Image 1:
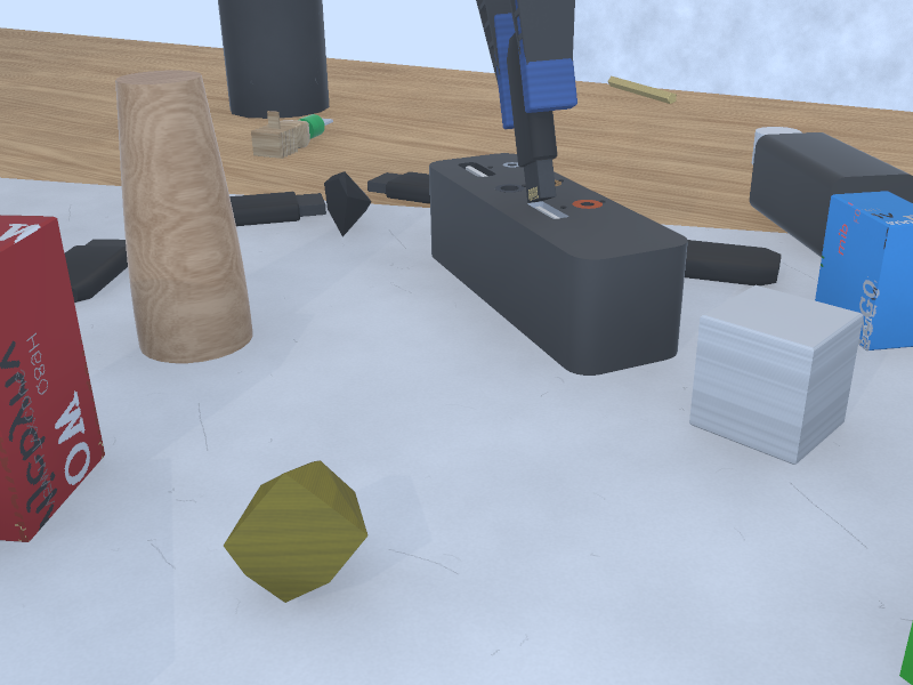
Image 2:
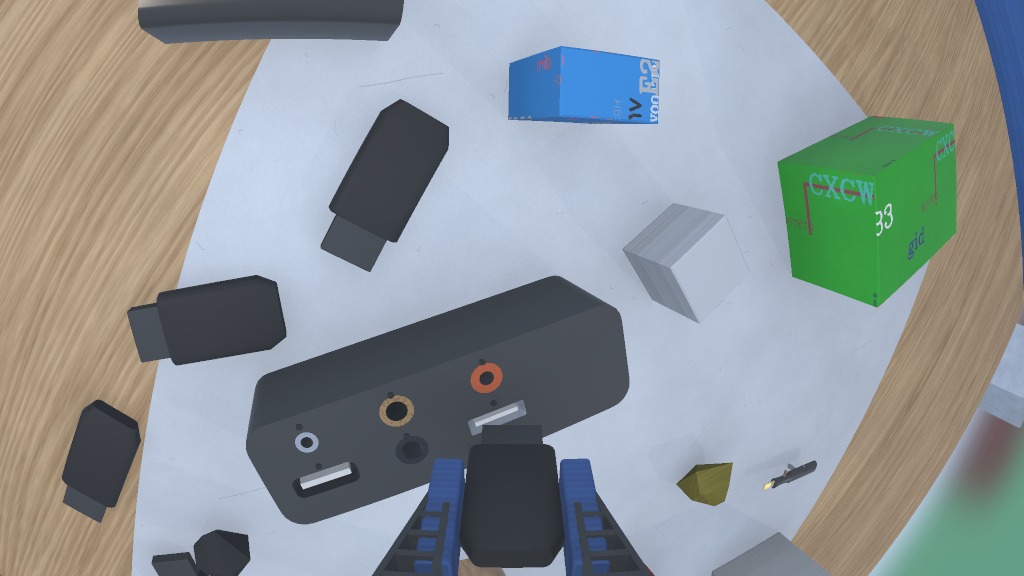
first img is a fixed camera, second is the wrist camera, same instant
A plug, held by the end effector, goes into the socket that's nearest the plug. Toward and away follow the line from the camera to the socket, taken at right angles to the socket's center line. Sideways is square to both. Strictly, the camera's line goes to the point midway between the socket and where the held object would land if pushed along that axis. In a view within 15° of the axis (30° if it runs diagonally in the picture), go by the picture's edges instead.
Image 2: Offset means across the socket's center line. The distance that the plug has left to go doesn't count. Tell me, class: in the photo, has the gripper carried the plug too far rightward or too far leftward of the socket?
It has carried it too far rightward.
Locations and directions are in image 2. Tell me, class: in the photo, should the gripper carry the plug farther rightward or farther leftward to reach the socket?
It should carry it farther leftward.
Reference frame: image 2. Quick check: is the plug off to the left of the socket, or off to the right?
It's off to the right.
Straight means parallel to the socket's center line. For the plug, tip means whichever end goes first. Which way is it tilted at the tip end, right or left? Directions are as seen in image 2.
right
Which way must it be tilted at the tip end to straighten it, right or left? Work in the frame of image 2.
left
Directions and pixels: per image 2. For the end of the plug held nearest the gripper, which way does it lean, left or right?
left
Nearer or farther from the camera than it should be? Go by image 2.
farther
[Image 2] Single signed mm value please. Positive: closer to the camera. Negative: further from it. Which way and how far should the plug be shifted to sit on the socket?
4.1
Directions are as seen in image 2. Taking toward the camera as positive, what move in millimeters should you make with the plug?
4.1 mm
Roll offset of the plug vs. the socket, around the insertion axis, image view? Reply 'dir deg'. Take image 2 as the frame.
cw 12
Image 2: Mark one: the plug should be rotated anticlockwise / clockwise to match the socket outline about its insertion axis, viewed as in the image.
anticlockwise
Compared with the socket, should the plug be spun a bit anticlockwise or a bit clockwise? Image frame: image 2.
anticlockwise
